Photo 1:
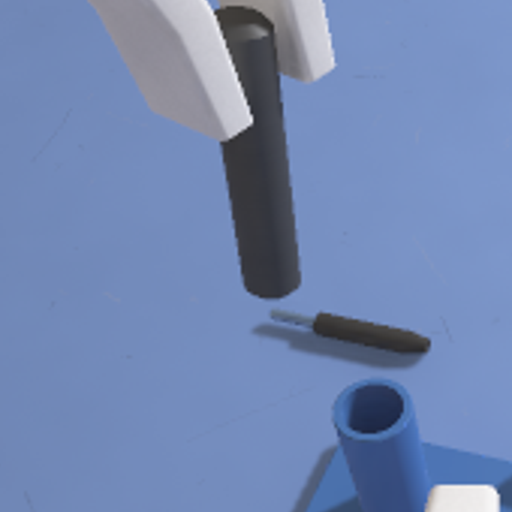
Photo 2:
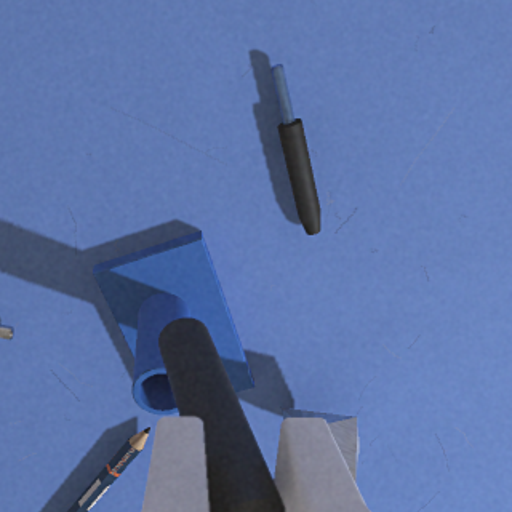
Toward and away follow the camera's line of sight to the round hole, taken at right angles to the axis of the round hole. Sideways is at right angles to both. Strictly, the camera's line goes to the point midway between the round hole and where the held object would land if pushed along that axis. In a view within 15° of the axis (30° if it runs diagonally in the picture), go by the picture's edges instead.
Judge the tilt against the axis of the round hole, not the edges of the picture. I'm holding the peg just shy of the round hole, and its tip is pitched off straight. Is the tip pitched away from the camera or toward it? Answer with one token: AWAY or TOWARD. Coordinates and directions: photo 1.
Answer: TOWARD

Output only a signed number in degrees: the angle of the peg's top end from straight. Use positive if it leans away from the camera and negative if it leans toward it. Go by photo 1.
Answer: 6

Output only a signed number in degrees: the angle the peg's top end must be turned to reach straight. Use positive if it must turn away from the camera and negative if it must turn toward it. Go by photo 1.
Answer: -6

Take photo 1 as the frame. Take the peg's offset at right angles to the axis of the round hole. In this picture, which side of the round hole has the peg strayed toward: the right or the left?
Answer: It has strayed toward the left.

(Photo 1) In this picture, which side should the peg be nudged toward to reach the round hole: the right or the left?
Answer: It should be nudged toward the right.

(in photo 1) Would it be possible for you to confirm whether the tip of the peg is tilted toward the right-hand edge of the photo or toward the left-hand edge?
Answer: It is tilted toward the left-hand edge.

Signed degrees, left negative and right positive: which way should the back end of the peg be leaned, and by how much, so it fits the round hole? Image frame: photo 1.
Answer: -9°

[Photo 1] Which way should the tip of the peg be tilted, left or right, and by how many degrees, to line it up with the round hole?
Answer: Right, 9 degrees

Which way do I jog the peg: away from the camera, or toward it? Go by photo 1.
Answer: toward

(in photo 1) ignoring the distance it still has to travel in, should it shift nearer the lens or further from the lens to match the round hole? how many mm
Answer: nearer the lens, 31.3 mm

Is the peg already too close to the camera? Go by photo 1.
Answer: No
